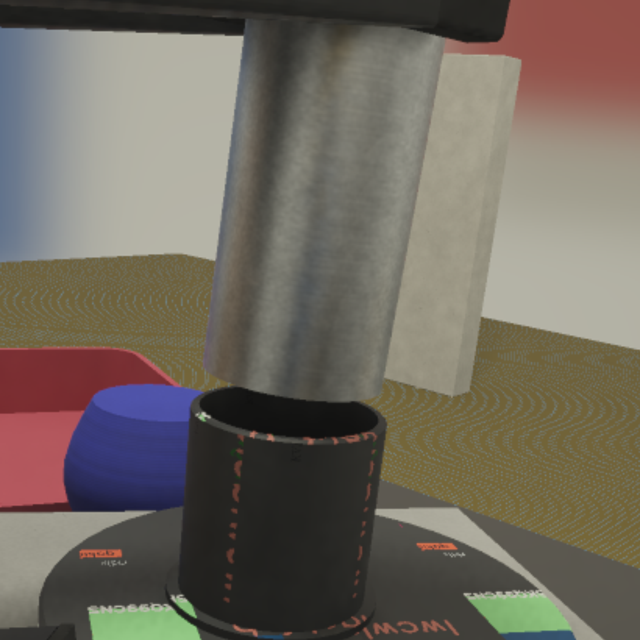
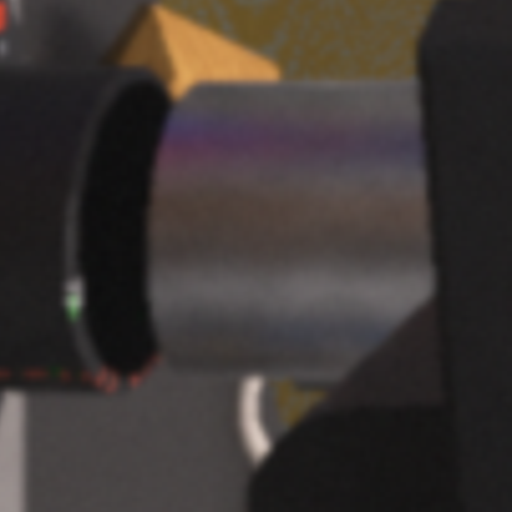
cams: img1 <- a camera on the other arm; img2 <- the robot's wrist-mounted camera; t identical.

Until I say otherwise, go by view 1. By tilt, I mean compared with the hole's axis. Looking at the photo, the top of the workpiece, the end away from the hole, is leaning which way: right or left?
right
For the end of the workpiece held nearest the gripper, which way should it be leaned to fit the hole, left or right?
left
